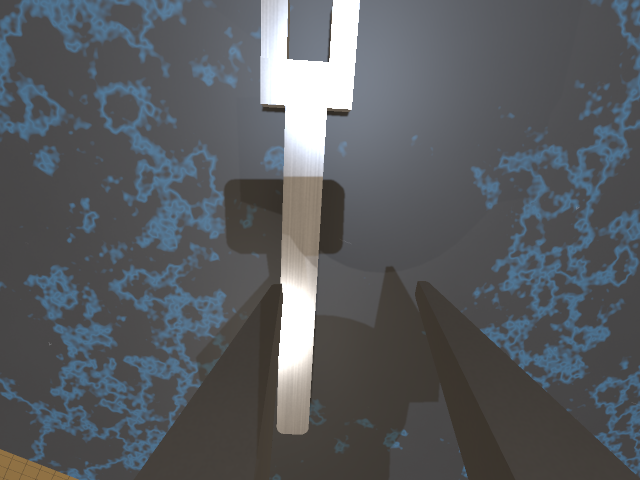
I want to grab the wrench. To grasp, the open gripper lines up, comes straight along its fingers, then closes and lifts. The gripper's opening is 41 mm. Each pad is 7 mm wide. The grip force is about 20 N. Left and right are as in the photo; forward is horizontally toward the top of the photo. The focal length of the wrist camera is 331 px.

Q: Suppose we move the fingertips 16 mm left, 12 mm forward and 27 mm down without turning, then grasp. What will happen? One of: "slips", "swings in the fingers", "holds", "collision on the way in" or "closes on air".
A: holds
